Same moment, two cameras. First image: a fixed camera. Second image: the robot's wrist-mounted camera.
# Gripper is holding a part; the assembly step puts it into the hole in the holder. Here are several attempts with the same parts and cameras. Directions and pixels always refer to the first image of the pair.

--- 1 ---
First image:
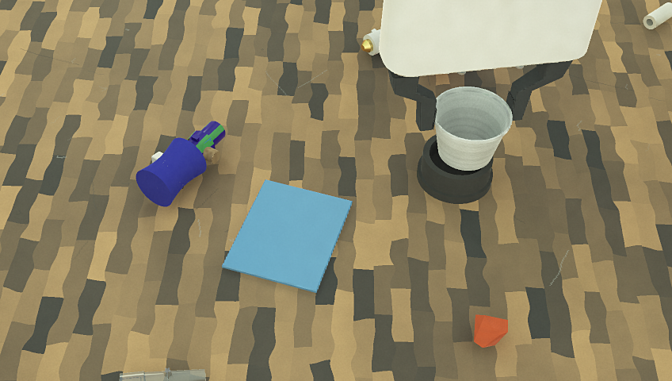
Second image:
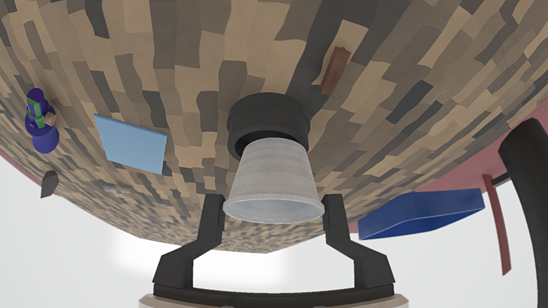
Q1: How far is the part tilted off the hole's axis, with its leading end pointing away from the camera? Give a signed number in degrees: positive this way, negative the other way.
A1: 1
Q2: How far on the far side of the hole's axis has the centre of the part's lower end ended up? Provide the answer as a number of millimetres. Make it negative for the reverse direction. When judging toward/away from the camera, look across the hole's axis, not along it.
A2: 1.2
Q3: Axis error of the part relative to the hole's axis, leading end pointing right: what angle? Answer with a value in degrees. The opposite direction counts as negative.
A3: 1
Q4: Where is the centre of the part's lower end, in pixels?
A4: (465, 151)
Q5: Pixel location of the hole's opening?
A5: (458, 154)

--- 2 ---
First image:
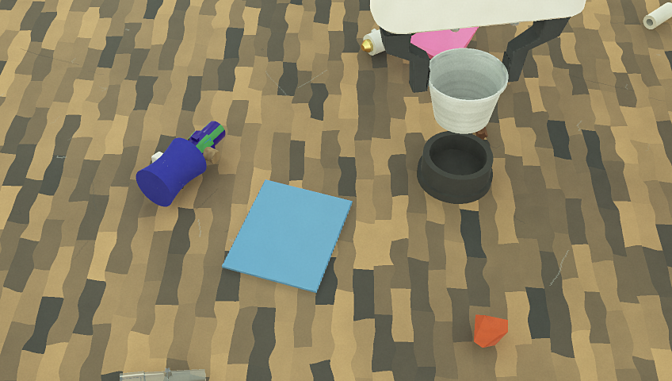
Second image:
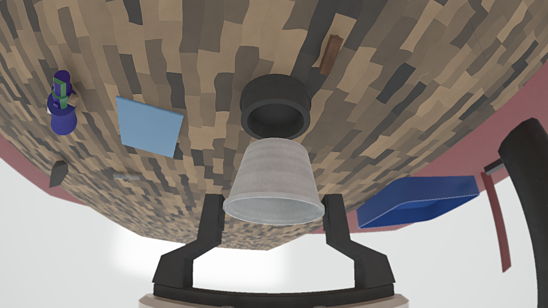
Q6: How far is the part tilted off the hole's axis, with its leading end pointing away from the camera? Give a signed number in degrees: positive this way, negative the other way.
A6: 1
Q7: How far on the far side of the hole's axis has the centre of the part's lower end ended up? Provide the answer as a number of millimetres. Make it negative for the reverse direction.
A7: 6.0
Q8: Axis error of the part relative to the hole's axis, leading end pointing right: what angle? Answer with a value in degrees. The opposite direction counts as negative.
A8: 3
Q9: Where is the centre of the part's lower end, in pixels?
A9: (461, 114)
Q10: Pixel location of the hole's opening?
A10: (458, 154)

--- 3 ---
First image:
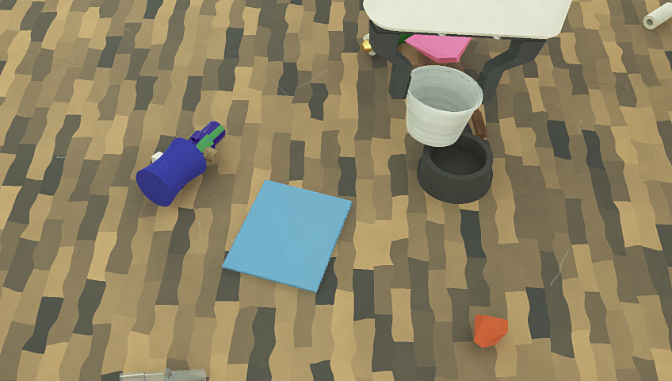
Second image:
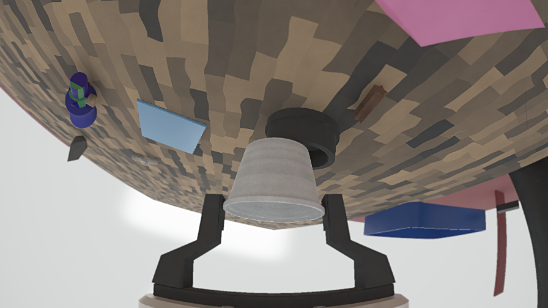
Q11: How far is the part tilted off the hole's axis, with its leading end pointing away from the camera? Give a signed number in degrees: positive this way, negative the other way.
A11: -6
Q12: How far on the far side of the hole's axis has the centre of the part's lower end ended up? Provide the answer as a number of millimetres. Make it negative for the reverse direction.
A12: 10.5
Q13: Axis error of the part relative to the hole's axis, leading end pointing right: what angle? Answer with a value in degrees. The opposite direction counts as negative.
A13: -5
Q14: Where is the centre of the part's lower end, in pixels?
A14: (432, 129)
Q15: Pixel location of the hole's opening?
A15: (458, 154)

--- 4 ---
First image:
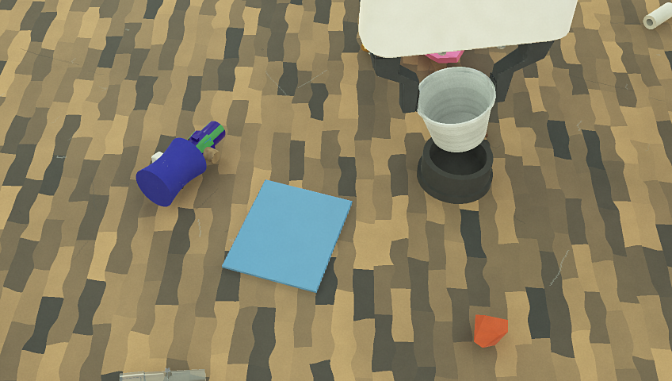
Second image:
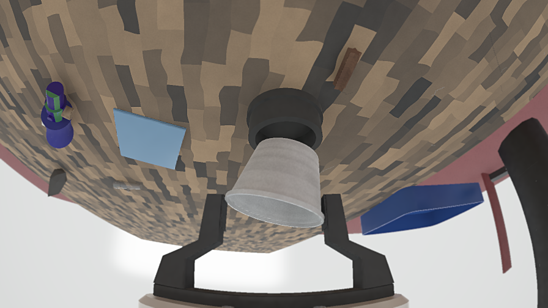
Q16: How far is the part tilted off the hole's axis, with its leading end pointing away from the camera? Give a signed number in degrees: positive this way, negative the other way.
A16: 7
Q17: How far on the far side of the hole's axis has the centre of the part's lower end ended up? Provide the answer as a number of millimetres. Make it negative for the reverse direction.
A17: 5.4
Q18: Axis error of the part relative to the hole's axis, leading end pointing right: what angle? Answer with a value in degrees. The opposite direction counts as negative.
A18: 12
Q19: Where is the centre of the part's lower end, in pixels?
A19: (458, 131)
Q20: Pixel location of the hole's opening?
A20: (458, 154)

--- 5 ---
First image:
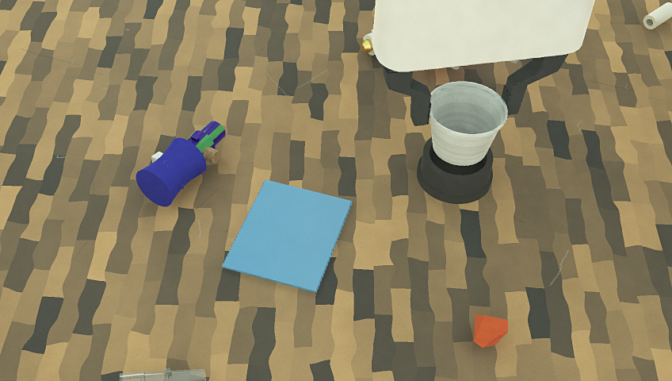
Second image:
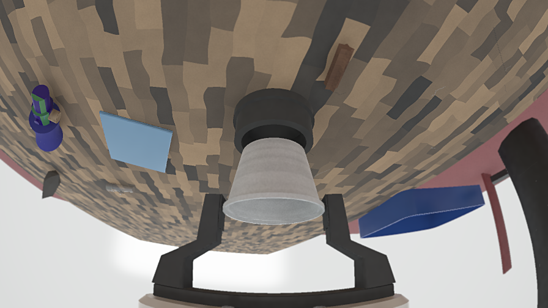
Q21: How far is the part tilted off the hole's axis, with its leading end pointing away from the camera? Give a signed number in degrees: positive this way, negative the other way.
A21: 0
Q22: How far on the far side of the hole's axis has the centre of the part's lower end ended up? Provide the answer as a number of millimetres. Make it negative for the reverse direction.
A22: 0.0
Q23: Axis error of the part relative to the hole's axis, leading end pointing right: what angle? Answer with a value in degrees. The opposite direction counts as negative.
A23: 0
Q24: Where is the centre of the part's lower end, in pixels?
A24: (459, 146)
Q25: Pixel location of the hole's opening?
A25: (458, 154)

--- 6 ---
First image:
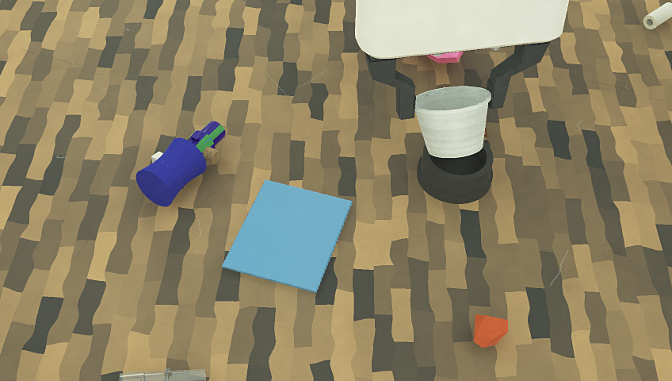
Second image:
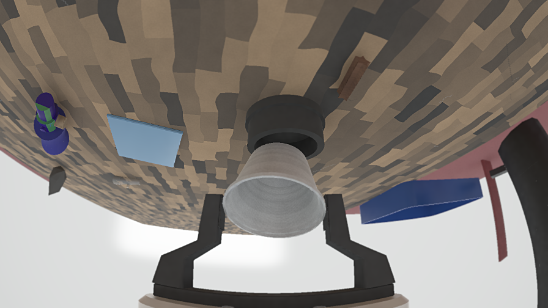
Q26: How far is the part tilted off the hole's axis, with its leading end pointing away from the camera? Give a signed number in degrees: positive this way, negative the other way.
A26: -22
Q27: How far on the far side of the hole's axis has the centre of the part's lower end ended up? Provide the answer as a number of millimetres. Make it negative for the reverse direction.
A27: -5.2
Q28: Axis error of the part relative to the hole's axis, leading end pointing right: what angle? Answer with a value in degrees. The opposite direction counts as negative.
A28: 15
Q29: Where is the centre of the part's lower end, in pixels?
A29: (455, 148)
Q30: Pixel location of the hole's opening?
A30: (458, 154)
